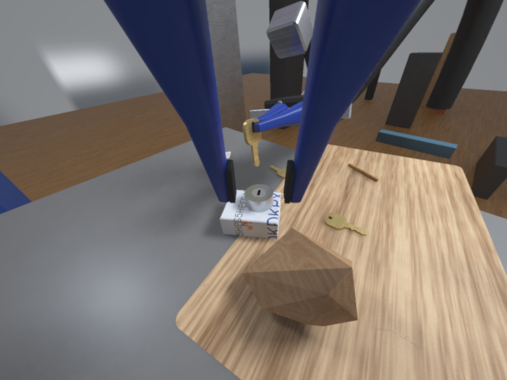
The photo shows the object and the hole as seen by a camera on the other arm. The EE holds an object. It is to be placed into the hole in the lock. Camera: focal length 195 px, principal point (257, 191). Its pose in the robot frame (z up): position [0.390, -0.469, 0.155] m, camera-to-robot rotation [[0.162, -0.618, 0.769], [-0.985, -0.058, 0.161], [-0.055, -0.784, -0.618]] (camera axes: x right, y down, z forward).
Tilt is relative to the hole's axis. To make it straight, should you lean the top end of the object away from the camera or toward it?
toward

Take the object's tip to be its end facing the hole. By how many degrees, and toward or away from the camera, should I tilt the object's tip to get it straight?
11 degrees, away from the camera.
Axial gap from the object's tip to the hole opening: 30.2 mm
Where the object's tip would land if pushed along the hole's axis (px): (259, 192)

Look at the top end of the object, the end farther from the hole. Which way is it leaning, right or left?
Left

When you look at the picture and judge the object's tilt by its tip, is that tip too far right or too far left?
The tip is too far right.
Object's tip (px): (257, 165)

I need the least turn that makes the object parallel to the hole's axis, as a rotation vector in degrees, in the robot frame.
[6, -10, 0]
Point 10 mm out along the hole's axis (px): (258, 184)

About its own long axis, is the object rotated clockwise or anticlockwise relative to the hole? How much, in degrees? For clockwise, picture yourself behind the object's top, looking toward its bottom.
Unclear from this view: somewhere between 45 degrees clockwise and 4 degrees anticlockwise. A closer look or another angle would help.

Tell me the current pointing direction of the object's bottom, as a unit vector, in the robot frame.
[-0.17, -0.10, -0.98]
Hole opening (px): (258, 192)
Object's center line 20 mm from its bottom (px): (254, 143)
